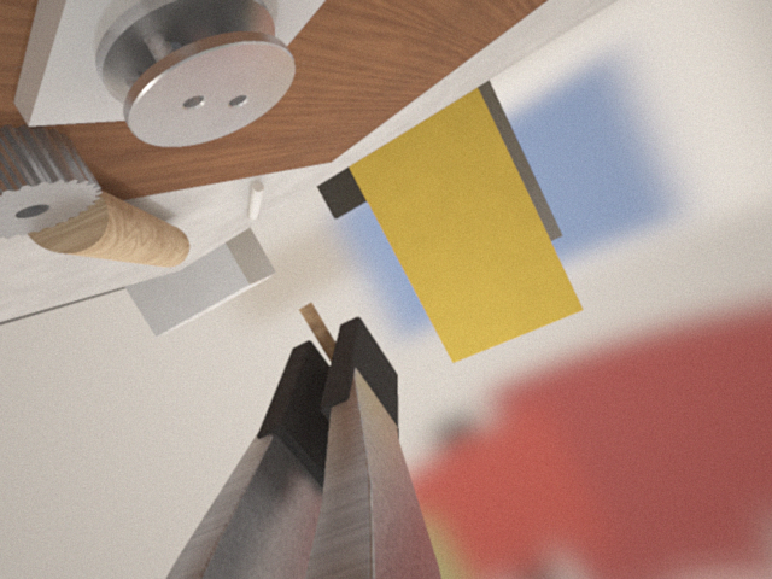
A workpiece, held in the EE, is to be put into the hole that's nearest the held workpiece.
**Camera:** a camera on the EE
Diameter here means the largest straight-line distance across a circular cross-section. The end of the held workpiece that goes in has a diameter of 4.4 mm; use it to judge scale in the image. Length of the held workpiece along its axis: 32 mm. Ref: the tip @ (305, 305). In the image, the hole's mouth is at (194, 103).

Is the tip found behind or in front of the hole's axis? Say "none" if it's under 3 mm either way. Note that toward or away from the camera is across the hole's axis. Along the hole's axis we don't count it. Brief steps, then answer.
Tip at (305, 305), hole at (194, 103)
Gap along the axis ≈ 63.5 mm
Pushed straight in, it lands at (191, 105)
Its miss has a component of 1.0 px away from the viewer
Scale that way ≈ 1.79 px/mm
Offset = 1.0 / 1.79 = 0.6 mm
Final answer: none
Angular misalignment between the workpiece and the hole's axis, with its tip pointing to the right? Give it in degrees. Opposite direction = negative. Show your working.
Tip at (305, 305)
10 mm back along its center line: (322, 334)
If it were straight, that would be at (321, 334)
The difference has a component of 0.9 px to the right
At about 3.43 px/mm, that's 0.9 / 3.43 = 0.3 mm
Its rear end leans asin(0.3 / 10) = 2° that way, so its tip points to the left
Final answer: -2
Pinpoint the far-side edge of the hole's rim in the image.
(196, 107)
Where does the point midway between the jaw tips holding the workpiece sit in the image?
(345, 361)
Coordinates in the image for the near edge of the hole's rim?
(191, 98)
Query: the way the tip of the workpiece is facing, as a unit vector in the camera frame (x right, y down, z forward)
[-0.50, -0.86, -0.08]
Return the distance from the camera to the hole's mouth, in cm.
13.4 cm
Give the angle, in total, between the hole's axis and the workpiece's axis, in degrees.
3
